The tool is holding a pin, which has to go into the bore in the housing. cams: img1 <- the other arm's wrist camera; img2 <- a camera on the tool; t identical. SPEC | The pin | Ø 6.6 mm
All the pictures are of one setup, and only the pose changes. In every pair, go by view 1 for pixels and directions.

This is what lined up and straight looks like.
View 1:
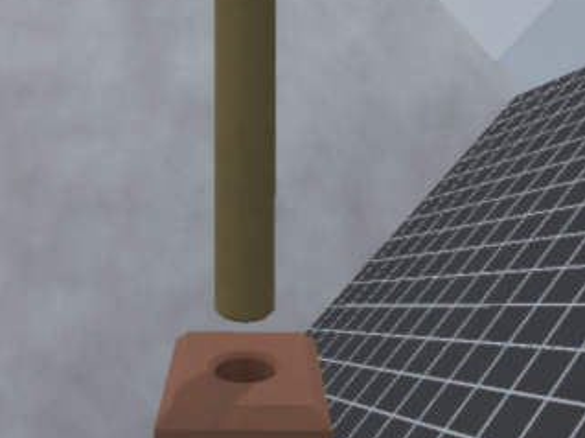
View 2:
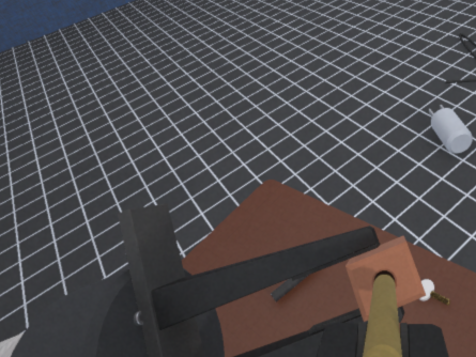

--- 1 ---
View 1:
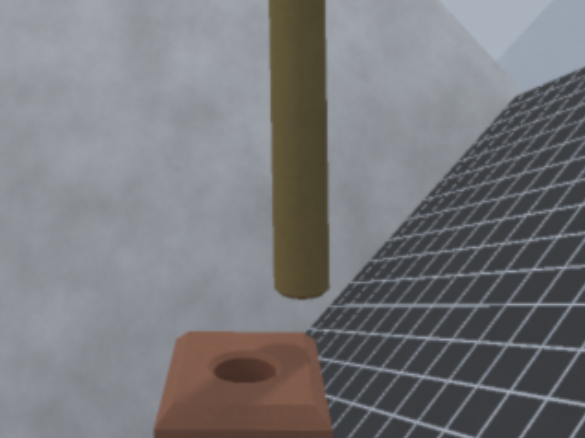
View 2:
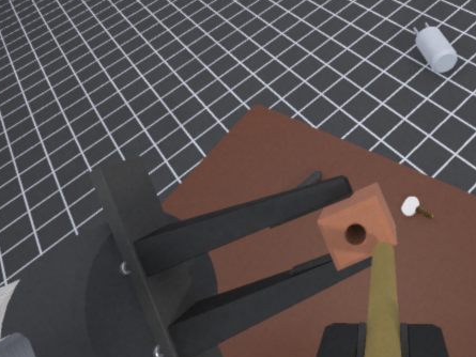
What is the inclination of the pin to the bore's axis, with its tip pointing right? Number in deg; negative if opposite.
1
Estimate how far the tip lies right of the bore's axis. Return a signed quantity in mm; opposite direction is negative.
6.5

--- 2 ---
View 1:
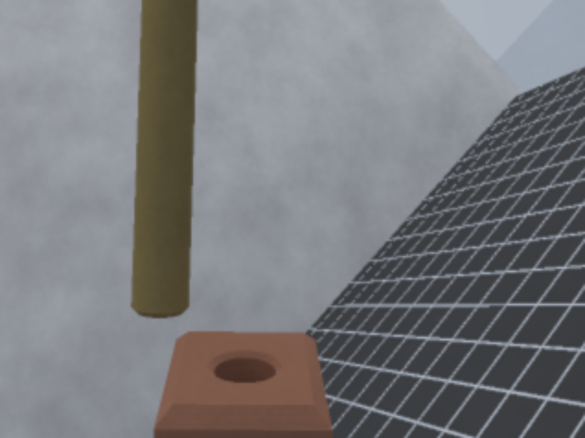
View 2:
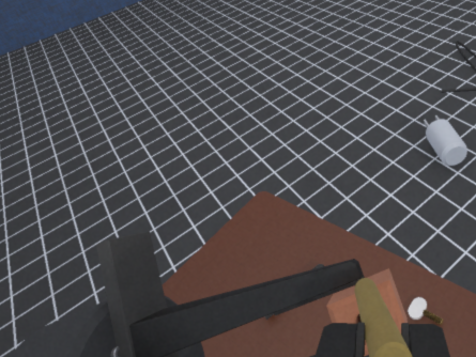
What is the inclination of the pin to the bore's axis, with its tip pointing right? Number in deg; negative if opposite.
-2
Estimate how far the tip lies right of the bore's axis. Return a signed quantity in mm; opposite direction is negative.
-9.5
